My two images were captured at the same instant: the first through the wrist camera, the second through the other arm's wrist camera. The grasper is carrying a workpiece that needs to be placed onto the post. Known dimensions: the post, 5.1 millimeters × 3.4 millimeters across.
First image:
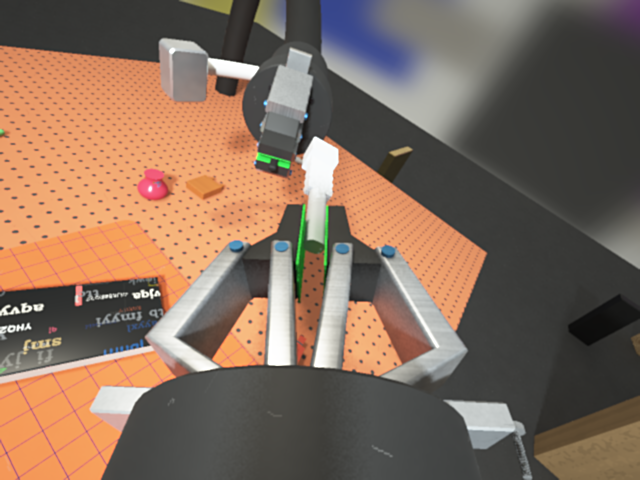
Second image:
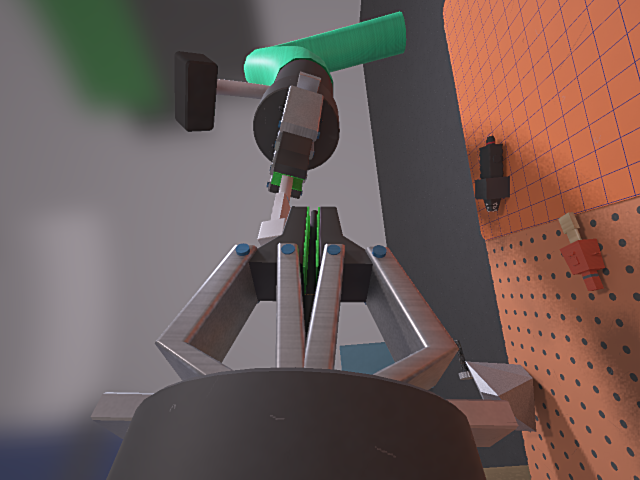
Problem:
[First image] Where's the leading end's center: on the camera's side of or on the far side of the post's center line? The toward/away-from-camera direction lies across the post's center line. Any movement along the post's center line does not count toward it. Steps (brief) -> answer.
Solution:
The first image: leading end at (320, 152), post at (271, 169)
The second image: leading end at (274, 247), post at (314, 213)
Let g be the gap along the axis, d the offset away from the first image's camera, and s the offset to the right in the first image
s ≈ 26.7 mm
In the first image it looks -17.7 mm out along the axis: 0.53 g + 0.84 d - 0.11 s = -17.7
In the second image it looks -19.8 mm across the axis (right is positive): 1.0 d - 0.02 s = -19.8
Solving: g = 2.7 mm, d = -19.3 mm
=> camera's side
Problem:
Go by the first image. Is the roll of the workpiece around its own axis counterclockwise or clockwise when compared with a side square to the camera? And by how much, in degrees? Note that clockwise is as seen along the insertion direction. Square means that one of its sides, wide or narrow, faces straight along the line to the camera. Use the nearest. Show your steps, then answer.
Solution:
Across its leading end, its midline runs from (308, 146) to (332, 159)
Square to the camera, that would run from (307, 151) to (334, 154)
So it's rolled about 26° clockwise
=> 26 degrees clockwise
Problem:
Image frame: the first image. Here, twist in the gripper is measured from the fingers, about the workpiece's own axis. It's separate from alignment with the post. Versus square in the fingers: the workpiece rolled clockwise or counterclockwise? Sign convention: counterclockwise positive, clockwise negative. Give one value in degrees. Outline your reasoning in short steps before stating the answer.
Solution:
Across its leading end, its midline runs from (308, 146) to (332, 159)
Square in the fingers, that would run from (307, 152) to (334, 153)
So it's rolled about 29° clockwise
=> -29
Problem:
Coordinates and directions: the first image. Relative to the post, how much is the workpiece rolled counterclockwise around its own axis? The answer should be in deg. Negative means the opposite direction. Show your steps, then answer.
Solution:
Across its leading end, its midline runs from (308, 146) to (332, 159)
Matched to the post, that would run from (307, 149) to (333, 156)
So it's rolled about 13° clockwise
=> -13
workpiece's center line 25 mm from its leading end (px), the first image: (319, 175)
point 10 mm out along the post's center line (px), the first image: (269, 177)
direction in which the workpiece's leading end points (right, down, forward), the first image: [0.04, -0.68, 0.73]
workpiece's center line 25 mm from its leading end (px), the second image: (280, 217)
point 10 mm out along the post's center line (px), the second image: (315, 200)
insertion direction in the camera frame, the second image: [-0.02, 0.68, -0.73]
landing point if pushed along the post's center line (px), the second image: (274, 251)
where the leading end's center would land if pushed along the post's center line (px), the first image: (320, 150)
